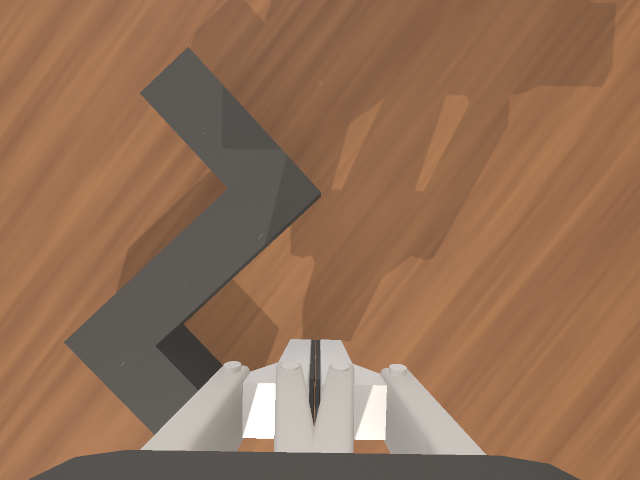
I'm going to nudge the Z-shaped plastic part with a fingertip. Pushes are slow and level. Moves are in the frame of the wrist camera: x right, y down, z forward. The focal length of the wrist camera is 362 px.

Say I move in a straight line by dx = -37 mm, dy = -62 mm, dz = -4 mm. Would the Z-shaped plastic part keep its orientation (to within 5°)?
No.

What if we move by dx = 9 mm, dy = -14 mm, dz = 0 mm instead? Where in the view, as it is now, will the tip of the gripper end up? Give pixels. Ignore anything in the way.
[340, 318]

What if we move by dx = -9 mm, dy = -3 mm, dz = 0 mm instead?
[289, 350]

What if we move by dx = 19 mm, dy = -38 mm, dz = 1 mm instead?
[369, 251]
